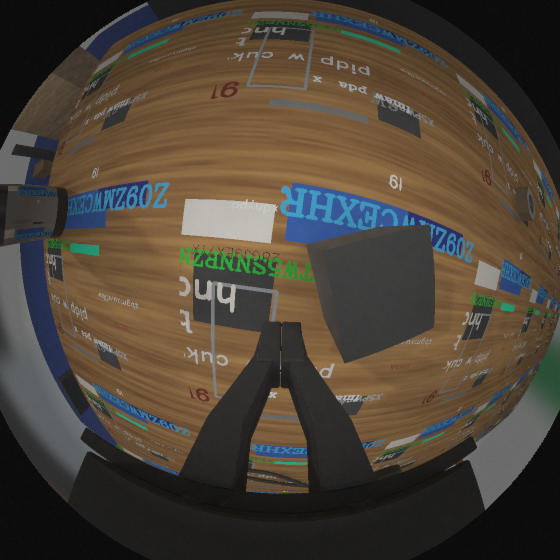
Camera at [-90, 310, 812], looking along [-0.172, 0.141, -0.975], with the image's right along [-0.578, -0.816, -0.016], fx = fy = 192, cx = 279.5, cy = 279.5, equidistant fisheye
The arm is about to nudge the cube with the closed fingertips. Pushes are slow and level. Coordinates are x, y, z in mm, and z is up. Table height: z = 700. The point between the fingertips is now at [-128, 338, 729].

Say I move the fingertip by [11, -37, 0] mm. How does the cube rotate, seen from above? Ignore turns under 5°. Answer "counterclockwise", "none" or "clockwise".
clockwise

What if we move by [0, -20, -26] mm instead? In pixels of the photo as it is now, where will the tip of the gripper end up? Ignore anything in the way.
[308, 298]
